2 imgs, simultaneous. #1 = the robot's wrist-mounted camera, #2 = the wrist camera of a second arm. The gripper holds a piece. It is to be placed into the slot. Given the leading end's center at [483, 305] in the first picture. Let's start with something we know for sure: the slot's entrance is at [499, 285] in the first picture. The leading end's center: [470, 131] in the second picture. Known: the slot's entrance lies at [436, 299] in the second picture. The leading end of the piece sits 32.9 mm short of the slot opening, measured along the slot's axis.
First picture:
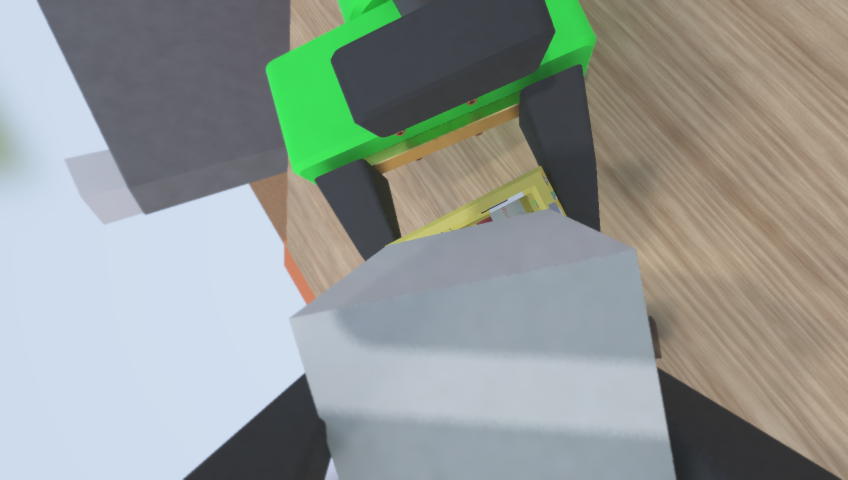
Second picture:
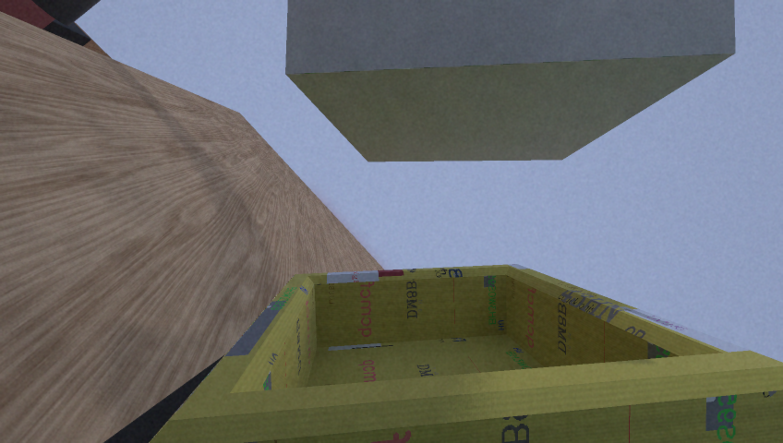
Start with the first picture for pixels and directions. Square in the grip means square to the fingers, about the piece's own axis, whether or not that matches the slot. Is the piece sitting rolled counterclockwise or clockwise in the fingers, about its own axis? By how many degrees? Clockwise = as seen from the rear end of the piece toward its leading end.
counterclockwise, 14°
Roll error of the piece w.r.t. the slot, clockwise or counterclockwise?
clockwise
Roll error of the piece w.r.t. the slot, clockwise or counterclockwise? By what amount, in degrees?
clockwise, 14°
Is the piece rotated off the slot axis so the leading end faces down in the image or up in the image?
up
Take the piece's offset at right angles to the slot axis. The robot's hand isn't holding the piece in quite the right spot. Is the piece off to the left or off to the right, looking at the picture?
It's off to the left.
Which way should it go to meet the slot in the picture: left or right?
Right
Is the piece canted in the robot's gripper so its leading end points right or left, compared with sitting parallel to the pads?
right
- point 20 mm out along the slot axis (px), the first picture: [503, 296]
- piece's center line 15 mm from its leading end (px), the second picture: [471, 54]
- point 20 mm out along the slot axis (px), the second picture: [434, 200]
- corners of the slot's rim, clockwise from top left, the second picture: [314, 277], [505, 267], [692, 347], [254, 381]
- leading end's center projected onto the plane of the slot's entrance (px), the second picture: [472, 302]
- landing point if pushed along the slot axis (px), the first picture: [481, 285]
